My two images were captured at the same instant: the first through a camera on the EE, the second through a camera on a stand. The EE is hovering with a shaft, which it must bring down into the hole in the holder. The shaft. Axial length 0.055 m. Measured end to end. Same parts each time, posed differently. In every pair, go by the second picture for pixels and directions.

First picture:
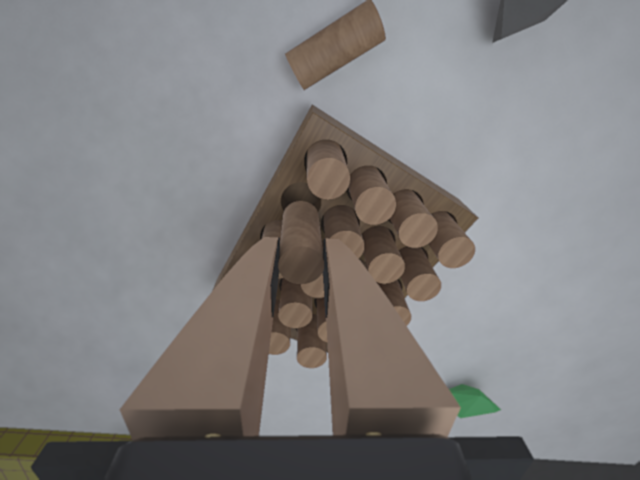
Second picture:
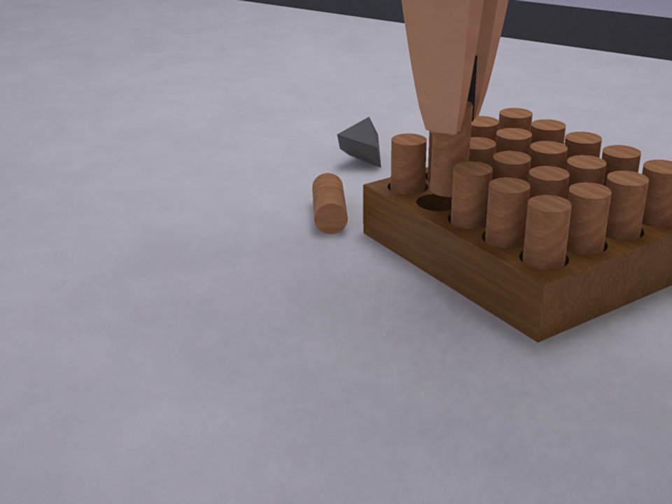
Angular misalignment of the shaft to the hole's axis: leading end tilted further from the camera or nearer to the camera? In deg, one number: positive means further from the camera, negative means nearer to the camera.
-1

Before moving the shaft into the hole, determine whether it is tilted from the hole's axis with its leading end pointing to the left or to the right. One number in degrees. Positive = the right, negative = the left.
-1
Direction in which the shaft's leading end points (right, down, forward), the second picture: [0.00, 0.90, 0.44]
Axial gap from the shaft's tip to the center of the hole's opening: 9.6 mm

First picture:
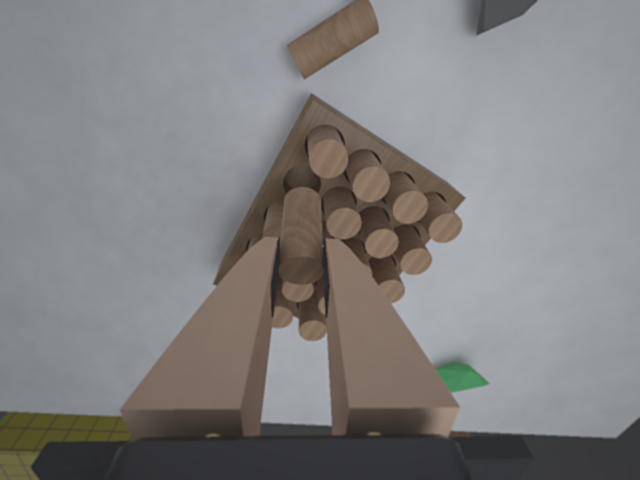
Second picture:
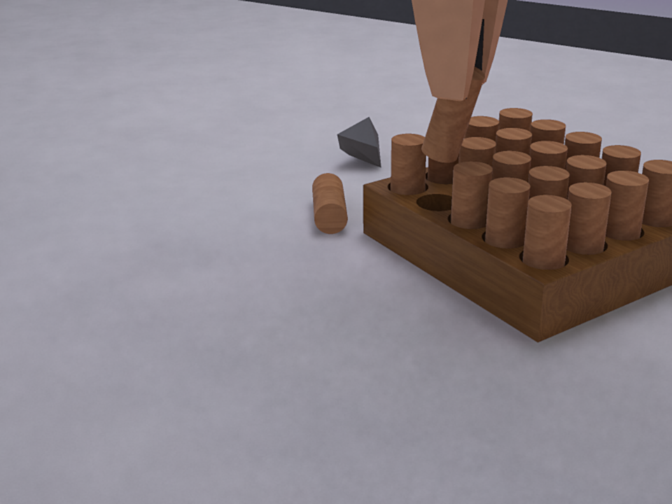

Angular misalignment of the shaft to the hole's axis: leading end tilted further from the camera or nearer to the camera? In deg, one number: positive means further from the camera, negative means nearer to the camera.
7

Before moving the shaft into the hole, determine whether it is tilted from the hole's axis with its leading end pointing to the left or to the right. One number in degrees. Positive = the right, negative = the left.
-14
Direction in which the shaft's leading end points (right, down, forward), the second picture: [-0.22, 0.79, 0.57]
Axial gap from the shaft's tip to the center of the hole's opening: 33.0 mm

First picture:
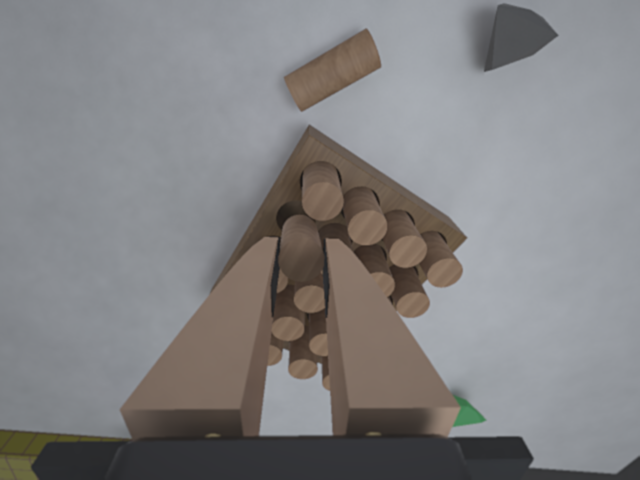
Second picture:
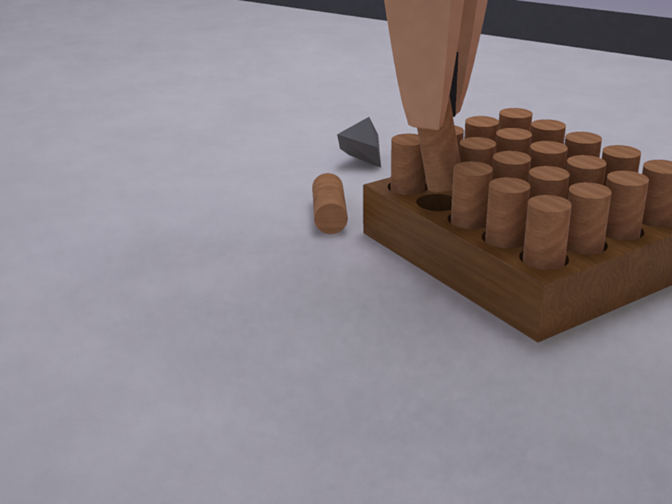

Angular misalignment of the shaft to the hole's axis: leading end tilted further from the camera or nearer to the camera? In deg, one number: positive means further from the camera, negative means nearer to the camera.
-6

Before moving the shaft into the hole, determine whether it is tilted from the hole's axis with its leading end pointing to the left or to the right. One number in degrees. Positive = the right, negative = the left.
12
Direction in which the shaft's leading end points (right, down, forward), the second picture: [0.20, 0.92, 0.33]
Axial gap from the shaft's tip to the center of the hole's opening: 10.7 mm

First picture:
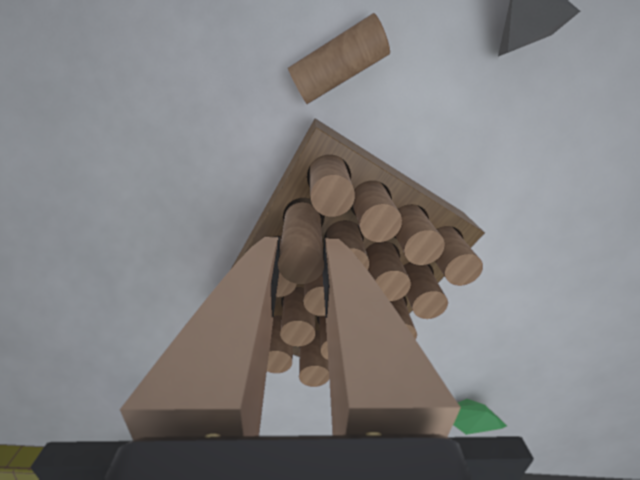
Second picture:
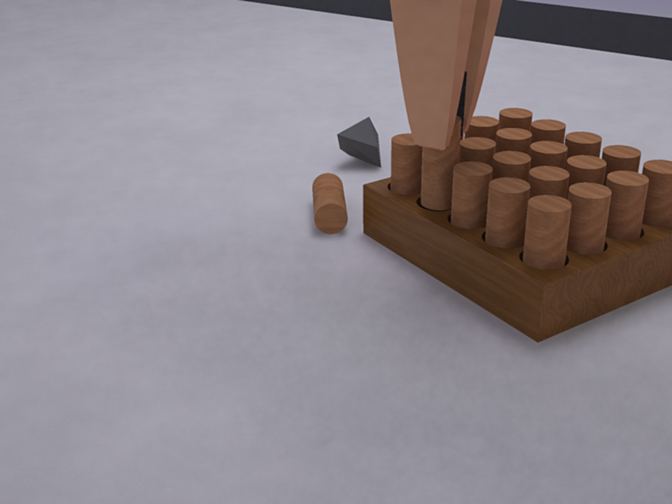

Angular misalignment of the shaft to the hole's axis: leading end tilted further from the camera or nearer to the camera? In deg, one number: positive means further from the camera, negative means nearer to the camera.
0

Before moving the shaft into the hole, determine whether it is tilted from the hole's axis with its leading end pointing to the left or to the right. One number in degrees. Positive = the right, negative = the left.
0
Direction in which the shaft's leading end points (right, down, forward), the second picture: [0.02, 0.89, 0.46]
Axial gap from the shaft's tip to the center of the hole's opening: 0.2 mm
